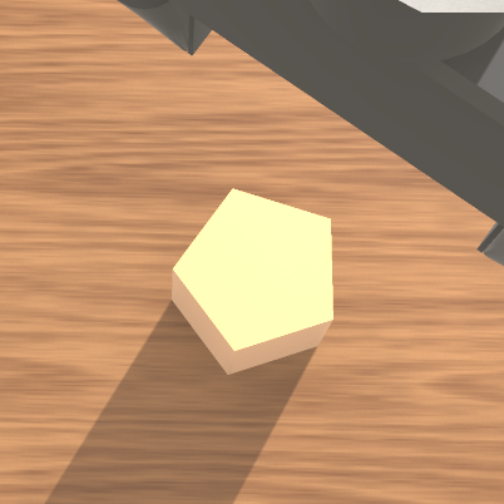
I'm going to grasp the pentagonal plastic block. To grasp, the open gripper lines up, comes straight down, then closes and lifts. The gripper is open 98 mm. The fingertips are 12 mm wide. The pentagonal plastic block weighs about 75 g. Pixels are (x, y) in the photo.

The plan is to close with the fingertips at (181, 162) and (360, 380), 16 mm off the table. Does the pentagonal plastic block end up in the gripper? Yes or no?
Yes
